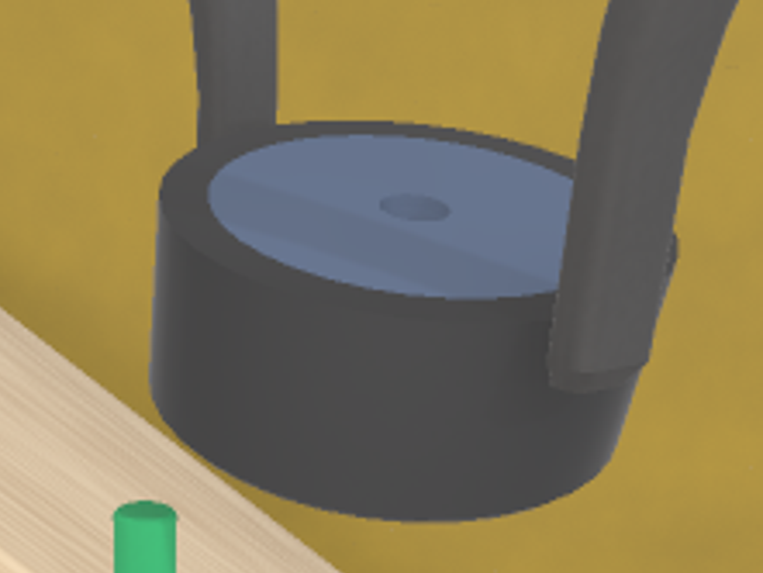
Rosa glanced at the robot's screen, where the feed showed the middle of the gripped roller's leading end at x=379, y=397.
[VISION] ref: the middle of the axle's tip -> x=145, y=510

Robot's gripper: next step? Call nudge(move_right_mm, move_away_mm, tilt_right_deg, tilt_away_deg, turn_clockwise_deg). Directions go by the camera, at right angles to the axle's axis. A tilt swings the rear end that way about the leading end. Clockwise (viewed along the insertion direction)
nudge(-22.0, -11.6, -4, 13, 0)
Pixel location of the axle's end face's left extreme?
x=117, y=509
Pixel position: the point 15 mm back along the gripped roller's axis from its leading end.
x=407, y=246
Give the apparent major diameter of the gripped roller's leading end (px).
470 px
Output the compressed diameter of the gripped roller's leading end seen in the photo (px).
224 px
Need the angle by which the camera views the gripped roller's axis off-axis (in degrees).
63°
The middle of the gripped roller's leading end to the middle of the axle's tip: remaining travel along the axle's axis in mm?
8.1 mm
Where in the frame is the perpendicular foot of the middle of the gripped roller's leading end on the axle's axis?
x=145, y=425
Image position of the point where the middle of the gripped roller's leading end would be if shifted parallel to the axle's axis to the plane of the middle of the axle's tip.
x=373, y=477
